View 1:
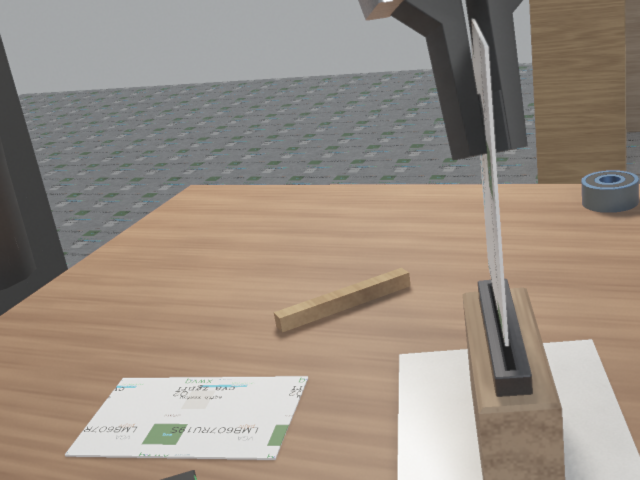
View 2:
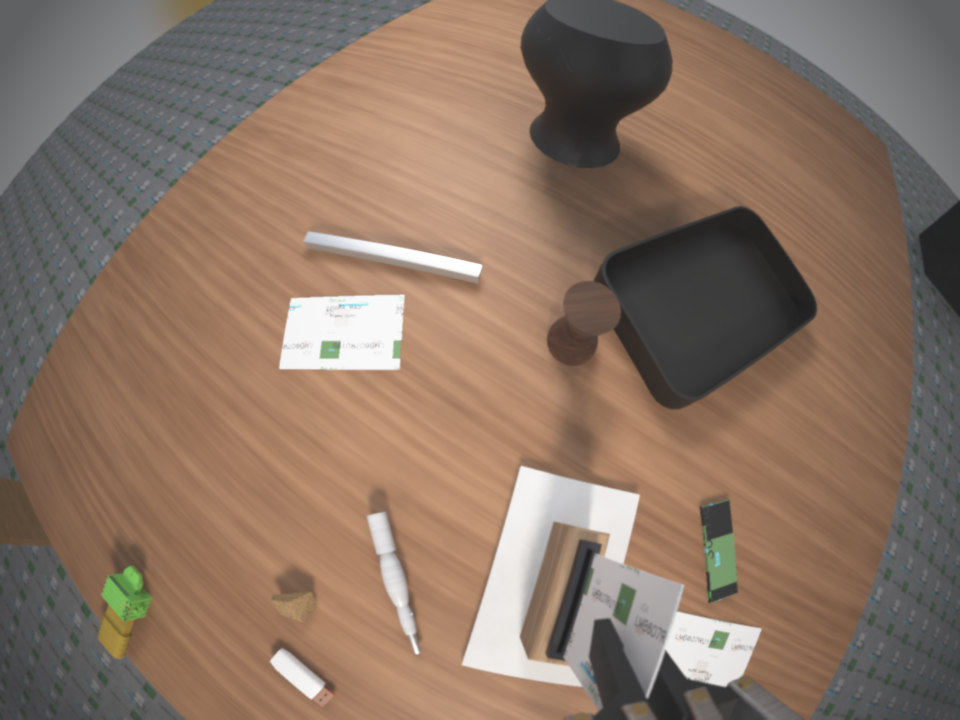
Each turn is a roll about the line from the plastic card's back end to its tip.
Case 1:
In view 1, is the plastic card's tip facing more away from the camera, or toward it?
Away

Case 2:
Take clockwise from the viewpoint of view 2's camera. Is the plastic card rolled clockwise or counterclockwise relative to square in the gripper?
Clockwise

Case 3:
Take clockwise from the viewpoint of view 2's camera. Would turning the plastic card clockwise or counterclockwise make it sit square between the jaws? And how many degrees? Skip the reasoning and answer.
16° counterclockwise

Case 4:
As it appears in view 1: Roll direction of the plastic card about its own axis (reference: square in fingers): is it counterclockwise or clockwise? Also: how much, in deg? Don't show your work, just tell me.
16° clockwise

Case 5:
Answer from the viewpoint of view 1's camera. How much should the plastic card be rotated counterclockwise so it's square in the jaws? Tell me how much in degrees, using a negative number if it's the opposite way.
16
